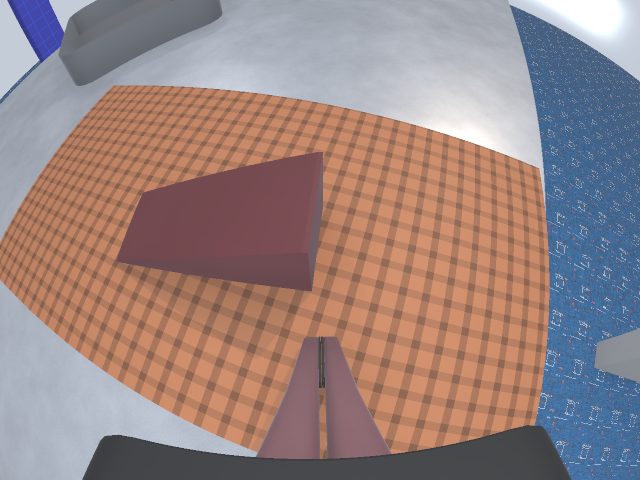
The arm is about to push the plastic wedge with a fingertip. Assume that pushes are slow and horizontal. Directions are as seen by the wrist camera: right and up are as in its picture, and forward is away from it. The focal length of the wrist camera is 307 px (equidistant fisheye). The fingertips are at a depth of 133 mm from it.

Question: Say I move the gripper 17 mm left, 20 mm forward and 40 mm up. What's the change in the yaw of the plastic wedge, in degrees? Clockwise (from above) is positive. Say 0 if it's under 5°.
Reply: -14

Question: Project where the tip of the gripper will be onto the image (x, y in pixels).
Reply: (286, 249)

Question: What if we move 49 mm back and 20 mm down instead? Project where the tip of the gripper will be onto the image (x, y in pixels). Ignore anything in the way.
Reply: (321, 442)
